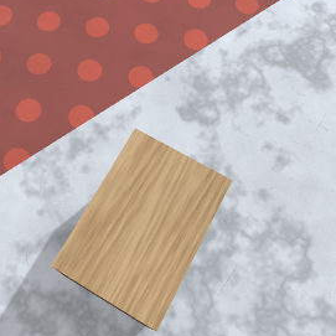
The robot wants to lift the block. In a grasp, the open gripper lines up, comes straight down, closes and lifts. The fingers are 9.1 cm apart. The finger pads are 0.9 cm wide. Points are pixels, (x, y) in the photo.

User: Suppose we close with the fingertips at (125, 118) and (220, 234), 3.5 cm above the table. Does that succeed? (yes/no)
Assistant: no
